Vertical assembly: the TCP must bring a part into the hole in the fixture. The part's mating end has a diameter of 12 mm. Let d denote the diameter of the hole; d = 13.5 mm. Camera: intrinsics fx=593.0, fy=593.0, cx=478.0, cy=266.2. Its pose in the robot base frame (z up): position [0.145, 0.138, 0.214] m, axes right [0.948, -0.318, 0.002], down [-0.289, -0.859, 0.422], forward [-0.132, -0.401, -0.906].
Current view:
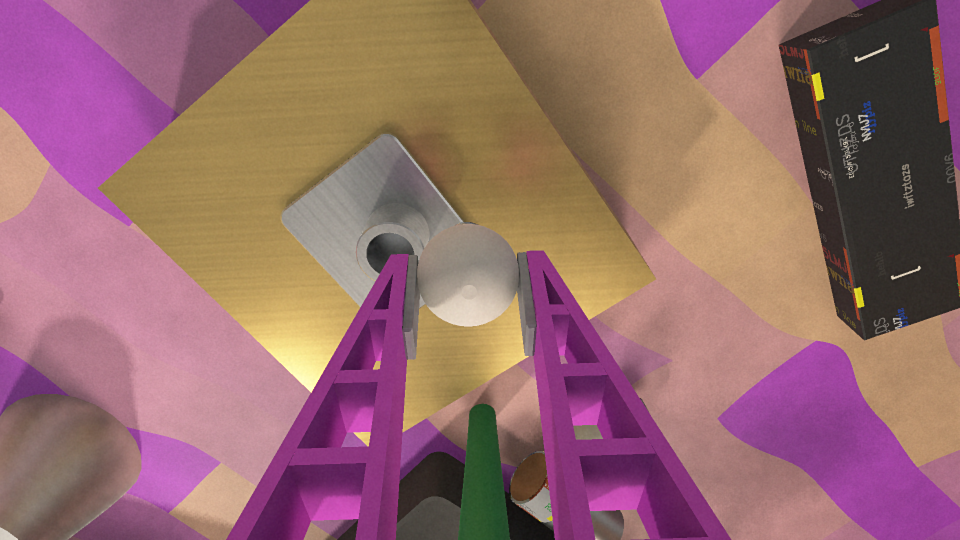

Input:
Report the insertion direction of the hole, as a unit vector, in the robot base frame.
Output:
[0.00, 0.00, -1.00]
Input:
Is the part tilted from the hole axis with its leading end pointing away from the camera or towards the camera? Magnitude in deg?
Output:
Away, 8°
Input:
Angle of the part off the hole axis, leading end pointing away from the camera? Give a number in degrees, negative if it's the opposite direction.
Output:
+8
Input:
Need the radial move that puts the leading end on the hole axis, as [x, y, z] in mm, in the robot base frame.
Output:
[-23.2, -1.4, 0.0]
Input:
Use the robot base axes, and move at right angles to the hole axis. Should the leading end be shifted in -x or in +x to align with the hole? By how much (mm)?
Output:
-x, 23.2 mm
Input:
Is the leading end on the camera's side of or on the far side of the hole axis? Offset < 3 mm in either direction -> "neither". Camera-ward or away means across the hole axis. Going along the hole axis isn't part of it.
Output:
Camera's side
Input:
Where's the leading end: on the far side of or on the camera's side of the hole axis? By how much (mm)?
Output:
Camera's side, 13.1 mm
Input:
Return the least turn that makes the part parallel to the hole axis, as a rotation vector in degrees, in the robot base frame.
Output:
[7, -4, 0]
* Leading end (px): (466, 243)
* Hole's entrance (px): (390, 255)
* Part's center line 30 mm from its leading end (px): (468, 281)
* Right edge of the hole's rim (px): (414, 259)
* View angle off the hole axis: 25°
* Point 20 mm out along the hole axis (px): (379, 287)
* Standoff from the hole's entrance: 12.7 mm
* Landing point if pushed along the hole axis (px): (467, 225)
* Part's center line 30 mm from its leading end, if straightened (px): (464, 299)
